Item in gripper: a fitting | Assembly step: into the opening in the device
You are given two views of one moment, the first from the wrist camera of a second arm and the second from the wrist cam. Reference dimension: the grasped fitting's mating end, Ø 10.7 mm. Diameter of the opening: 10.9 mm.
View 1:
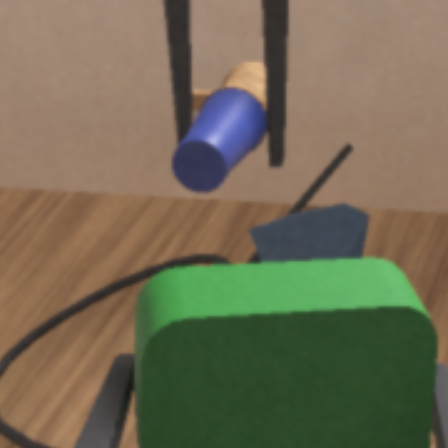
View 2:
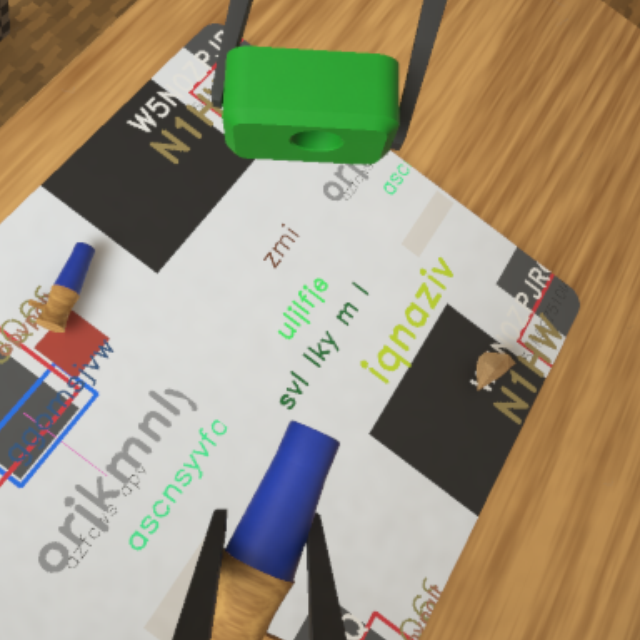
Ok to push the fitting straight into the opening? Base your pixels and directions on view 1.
No. Tilt the fitting's rear end 21° to the left and 6° nearer to the camera, pivoting on its tip. Shift the fitting 2.0 mm to the right and 0.7 mm further from the camera. Then push it straight in.

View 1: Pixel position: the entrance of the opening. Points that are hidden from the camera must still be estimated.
(259, 324)

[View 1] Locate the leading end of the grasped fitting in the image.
(198, 166)

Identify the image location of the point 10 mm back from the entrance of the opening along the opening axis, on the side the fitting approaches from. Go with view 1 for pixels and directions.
(249, 290)

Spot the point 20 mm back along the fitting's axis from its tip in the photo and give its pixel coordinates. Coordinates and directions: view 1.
(225, 131)

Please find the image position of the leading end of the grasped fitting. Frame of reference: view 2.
(315, 431)

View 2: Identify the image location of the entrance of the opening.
(316, 141)

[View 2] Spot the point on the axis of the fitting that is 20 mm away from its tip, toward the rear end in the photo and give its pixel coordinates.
(272, 532)

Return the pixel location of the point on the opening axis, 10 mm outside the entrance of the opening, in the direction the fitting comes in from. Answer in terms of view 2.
(314, 186)

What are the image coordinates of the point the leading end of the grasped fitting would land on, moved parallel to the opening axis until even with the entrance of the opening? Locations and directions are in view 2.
(326, 141)

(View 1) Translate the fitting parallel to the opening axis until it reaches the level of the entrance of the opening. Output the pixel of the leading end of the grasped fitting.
(244, 324)

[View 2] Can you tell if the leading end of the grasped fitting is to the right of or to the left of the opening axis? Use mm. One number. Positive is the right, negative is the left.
2.1

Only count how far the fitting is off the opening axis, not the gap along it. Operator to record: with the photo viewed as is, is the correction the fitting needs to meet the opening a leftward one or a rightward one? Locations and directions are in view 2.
Leftward
